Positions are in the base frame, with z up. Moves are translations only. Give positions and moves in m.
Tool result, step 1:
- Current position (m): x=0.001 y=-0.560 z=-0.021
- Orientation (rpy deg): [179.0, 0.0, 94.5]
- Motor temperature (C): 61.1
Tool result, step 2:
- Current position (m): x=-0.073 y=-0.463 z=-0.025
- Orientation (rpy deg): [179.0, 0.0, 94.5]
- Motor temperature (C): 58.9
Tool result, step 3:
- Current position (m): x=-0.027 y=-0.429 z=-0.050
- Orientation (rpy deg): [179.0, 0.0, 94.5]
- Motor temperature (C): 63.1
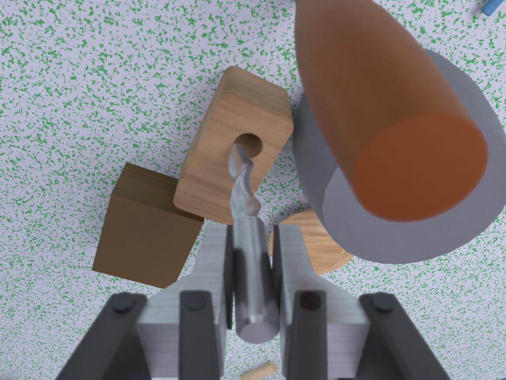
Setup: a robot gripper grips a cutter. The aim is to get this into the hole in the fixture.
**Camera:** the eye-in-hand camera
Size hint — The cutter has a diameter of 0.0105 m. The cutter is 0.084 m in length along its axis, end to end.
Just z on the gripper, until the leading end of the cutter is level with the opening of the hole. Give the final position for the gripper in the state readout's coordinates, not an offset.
x=-0.027 y=-0.429 z=-0.050
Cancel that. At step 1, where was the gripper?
x=0.001 y=-0.560 z=-0.021
